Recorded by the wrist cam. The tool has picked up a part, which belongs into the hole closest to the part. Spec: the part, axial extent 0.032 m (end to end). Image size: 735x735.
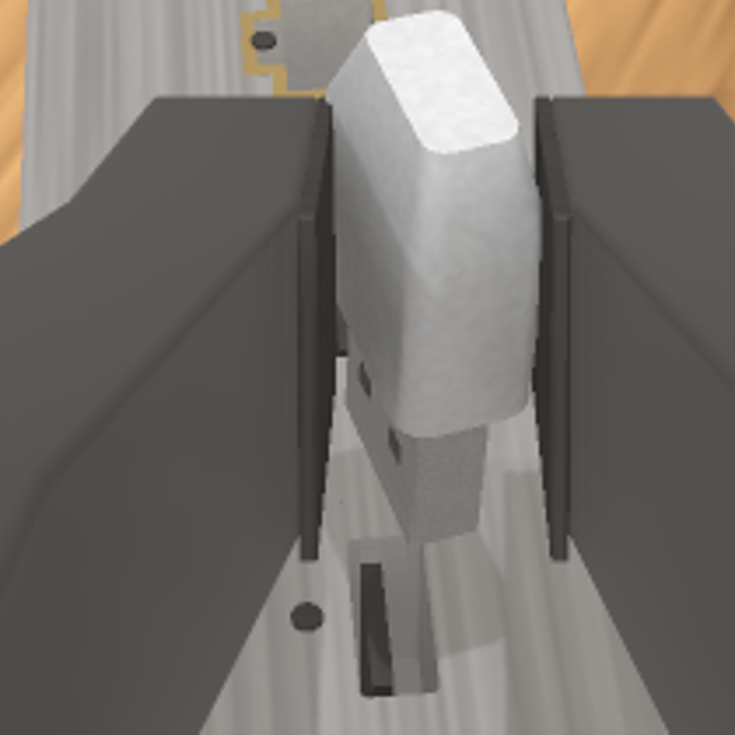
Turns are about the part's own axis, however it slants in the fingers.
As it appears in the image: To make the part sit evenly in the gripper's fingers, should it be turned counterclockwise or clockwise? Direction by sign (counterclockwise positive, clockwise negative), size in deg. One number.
-21
